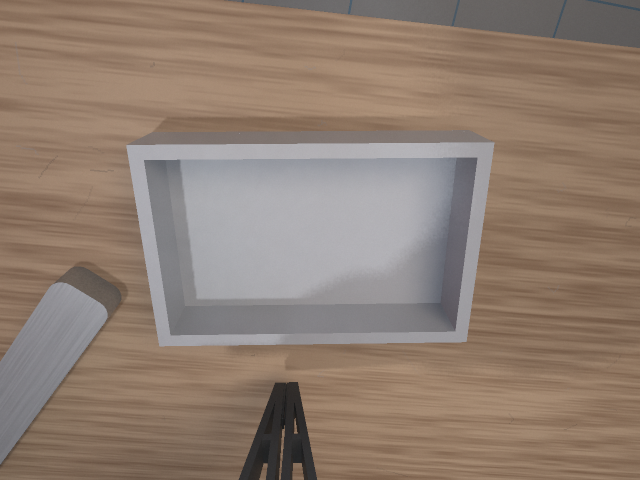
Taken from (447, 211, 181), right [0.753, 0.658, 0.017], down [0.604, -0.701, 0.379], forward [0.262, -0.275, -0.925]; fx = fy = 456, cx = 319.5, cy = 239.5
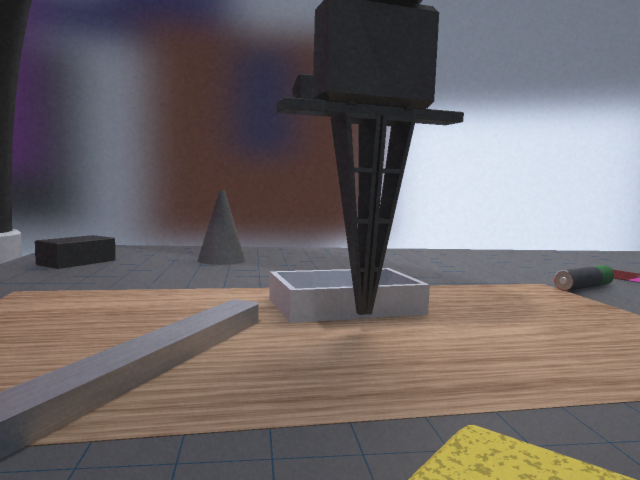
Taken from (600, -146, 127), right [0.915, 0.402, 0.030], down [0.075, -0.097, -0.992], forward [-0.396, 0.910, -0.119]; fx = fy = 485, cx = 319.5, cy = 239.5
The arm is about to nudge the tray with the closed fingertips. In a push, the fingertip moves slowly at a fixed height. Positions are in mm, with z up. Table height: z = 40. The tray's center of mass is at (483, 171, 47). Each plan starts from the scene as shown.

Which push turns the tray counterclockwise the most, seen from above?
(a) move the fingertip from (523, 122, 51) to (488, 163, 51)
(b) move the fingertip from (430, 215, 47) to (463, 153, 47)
(b)

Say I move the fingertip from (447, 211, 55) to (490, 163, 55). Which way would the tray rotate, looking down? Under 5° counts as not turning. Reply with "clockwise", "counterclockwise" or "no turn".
no turn

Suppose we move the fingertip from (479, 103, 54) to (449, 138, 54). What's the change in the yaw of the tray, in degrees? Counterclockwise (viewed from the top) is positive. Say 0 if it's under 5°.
-22

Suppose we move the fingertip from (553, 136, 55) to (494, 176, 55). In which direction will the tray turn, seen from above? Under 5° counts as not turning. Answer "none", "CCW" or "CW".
CCW

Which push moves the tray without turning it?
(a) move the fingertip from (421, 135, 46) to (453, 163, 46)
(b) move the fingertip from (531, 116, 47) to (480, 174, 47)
(b)

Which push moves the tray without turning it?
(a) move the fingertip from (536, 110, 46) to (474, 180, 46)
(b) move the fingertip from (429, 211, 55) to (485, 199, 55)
(a)

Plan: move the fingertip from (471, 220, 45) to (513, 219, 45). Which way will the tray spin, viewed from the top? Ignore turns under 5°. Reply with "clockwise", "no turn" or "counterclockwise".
clockwise

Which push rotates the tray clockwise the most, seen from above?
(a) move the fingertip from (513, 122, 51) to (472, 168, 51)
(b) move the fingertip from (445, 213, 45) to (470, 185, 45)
(a)

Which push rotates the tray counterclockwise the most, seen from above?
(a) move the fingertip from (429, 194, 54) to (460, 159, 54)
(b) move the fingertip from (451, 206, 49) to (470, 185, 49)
(a)

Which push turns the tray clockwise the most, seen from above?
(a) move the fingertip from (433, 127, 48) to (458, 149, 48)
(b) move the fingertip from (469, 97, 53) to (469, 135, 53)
(b)
